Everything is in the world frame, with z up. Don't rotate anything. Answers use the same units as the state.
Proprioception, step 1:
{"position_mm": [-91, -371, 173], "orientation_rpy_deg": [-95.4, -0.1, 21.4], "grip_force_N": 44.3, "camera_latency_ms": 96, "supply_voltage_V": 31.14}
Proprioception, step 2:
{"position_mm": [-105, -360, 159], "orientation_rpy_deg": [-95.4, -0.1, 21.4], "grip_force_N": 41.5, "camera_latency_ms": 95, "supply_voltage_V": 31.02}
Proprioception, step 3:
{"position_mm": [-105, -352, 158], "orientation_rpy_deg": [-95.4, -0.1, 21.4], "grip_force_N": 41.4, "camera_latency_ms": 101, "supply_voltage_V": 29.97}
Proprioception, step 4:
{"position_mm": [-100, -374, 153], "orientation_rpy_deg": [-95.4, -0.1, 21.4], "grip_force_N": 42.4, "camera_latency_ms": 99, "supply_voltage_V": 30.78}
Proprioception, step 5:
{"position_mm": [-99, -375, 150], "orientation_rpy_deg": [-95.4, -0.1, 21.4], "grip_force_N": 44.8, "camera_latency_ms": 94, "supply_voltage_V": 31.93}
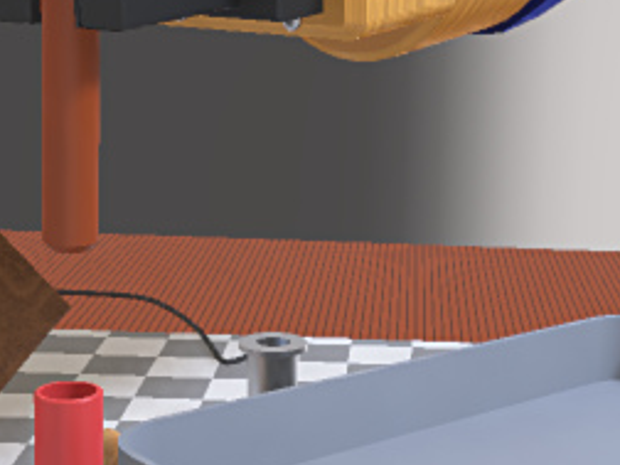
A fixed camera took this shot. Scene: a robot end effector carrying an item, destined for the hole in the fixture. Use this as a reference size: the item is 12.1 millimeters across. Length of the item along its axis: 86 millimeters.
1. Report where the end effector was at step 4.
[-100, -374, 153]

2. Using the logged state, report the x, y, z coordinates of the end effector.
[-99, -375, 150]

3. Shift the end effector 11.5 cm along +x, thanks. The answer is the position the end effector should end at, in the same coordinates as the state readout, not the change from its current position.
[16, -375, 150]
